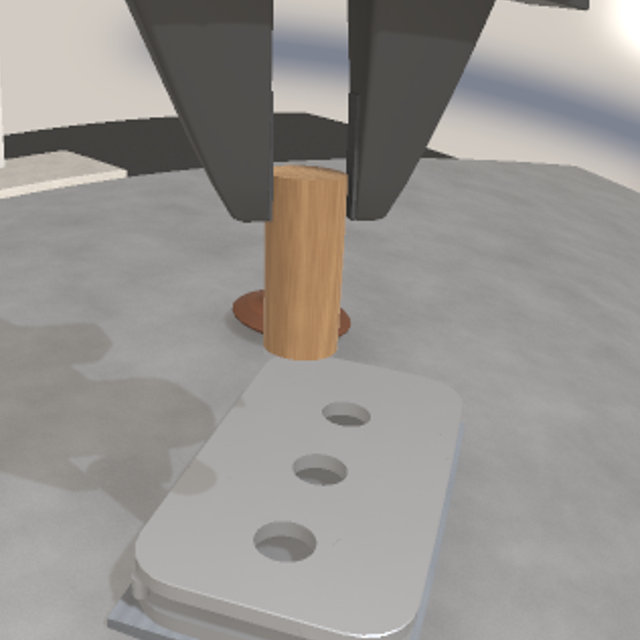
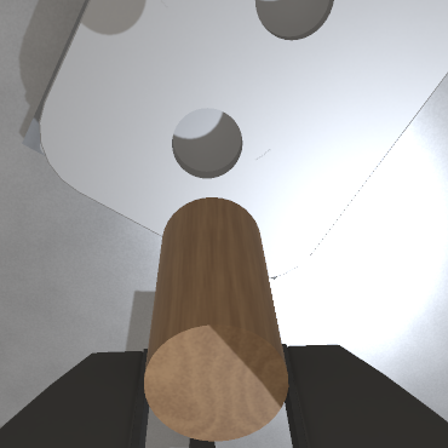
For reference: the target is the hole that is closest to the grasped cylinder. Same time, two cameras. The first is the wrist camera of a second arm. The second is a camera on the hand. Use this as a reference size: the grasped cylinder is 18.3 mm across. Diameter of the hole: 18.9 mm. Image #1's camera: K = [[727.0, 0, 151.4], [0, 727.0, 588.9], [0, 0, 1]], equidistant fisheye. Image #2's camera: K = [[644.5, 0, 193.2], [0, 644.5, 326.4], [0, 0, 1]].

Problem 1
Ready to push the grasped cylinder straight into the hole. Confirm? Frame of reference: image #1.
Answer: Yes. It's lined up and straight, so guide it straight in.
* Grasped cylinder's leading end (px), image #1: x=300, y=344
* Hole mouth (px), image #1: x=285, y=541
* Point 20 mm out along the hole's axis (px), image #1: x=289, y=486
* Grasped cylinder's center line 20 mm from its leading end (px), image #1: x=303, y=268
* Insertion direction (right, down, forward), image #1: [0.05, 0.72, 0.69]
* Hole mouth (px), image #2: x=207, y=144
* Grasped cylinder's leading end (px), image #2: x=211, y=244
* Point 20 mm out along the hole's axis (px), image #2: x=208, y=168
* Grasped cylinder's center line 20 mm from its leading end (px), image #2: x=213, y=297
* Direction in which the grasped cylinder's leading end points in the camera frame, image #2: [0.01, -0.52, 0.85]
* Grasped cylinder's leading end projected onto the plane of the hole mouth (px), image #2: x=208, y=145
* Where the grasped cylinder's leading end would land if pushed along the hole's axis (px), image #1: x=285, y=541
